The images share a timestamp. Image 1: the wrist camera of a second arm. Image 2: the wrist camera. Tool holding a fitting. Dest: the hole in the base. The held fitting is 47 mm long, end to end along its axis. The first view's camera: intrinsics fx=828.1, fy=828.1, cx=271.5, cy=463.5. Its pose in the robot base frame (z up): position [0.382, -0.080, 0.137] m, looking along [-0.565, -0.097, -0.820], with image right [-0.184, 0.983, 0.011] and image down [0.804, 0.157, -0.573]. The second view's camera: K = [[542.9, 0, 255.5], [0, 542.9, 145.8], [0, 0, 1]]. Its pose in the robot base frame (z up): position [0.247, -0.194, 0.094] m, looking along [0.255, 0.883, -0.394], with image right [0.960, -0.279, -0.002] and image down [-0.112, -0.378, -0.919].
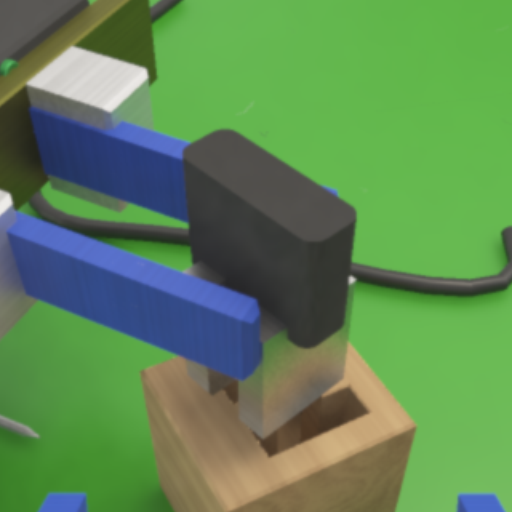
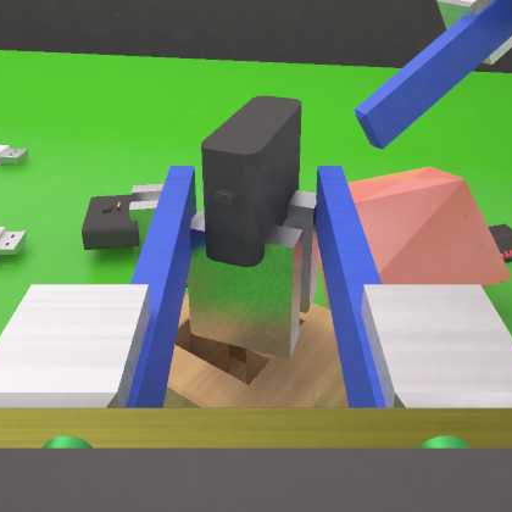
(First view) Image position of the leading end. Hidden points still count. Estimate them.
[265, 380]

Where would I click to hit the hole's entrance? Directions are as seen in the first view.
[291, 394]

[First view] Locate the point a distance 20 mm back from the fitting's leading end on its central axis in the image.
[265, 308]

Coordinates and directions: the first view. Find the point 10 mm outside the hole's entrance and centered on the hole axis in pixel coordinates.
[293, 362]

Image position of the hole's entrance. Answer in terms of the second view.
[236, 328]

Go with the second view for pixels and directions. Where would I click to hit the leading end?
[256, 314]

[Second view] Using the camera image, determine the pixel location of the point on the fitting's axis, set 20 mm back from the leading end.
[256, 239]

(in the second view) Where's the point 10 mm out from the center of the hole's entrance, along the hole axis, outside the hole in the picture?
[235, 294]

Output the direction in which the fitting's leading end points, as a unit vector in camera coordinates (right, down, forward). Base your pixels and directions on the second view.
[0.00, 0.92, 0.39]

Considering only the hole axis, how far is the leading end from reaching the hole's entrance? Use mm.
7.3 mm

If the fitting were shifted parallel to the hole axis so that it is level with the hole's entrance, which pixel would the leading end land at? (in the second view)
[256, 340]

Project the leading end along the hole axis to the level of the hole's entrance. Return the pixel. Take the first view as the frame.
[265, 403]

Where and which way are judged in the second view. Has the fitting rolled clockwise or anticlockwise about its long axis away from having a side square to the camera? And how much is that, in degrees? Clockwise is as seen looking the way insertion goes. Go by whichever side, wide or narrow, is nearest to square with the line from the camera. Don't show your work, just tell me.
20° clockwise

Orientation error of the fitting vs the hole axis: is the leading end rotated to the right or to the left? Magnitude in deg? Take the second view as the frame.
0°

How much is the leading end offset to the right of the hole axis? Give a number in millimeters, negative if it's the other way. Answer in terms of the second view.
4.7

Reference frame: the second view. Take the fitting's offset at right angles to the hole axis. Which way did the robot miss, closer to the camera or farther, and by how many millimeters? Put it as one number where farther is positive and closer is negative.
-3.9 mm

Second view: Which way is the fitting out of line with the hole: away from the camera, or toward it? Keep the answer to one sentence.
It is out of line toward the camera.

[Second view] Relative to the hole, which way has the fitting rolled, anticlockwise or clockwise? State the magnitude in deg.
15° anticlockwise

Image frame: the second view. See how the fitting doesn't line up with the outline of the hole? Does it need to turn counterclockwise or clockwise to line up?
clockwise

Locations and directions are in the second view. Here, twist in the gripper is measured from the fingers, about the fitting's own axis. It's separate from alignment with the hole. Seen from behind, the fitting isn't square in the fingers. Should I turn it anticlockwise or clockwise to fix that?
anticlockwise

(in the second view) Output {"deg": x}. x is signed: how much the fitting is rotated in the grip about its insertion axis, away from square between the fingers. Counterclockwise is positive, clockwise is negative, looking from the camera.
{"deg": -20}

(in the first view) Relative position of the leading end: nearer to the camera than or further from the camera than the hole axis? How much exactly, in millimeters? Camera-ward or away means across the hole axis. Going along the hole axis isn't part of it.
2.7 mm nearer

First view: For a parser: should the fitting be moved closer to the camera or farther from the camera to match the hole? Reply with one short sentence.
It should be moved farther from the camera.
